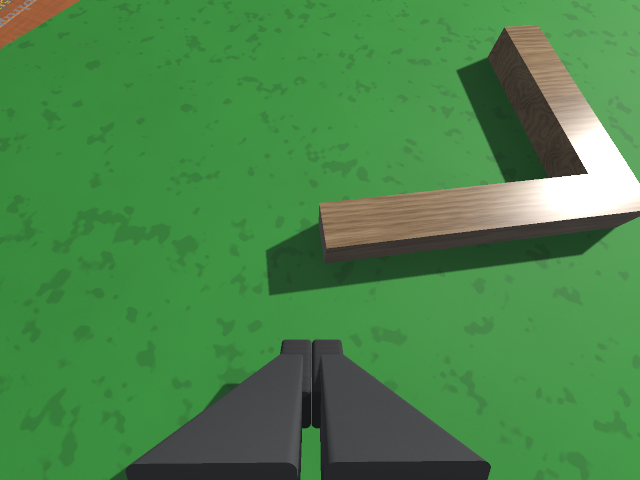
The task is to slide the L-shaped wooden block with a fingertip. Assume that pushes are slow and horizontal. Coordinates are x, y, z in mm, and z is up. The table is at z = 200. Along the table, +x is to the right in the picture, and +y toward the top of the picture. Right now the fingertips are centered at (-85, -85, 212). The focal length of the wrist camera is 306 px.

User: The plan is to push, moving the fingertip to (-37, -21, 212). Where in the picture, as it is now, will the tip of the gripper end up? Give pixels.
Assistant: (427, 195)

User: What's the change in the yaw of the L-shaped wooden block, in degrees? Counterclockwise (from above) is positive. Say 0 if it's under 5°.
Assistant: -15

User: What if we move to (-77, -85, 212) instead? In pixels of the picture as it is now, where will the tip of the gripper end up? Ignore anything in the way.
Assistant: (337, 356)

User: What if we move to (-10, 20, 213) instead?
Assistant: (471, 122)
